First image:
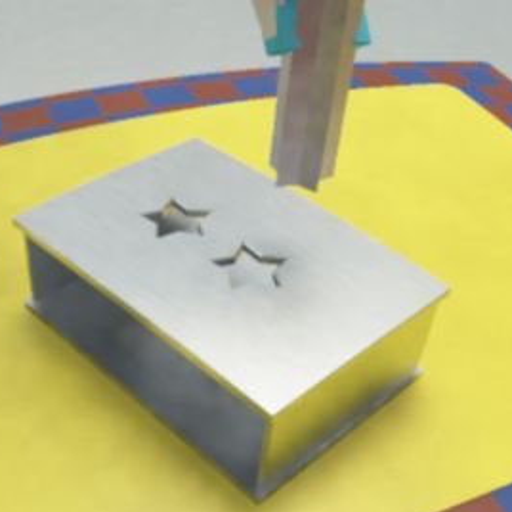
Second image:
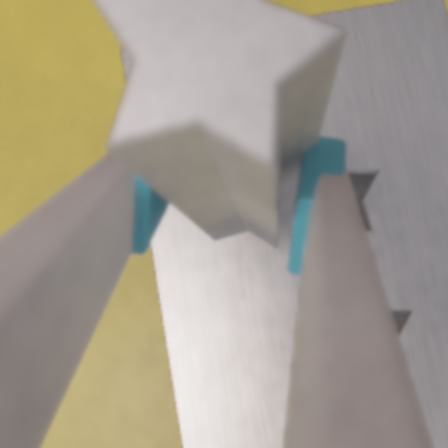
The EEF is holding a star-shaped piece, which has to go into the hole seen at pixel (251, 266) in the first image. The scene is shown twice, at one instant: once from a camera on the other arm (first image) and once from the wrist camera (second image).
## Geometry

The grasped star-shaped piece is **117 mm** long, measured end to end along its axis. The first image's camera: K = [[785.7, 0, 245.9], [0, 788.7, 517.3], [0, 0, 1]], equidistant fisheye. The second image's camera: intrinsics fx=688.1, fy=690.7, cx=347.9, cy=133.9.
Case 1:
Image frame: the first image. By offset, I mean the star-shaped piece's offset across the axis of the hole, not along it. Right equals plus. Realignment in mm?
-14.4 mm
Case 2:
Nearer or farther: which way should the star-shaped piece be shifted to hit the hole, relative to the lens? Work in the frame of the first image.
Nearer
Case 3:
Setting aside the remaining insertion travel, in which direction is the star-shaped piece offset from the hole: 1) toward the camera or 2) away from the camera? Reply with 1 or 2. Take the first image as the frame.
2
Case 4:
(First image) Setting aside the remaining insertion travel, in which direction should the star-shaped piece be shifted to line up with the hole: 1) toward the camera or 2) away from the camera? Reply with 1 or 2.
1
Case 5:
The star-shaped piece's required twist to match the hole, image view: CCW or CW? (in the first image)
CCW
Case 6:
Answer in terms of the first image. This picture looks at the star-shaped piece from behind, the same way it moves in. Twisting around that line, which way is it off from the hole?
Clockwise.
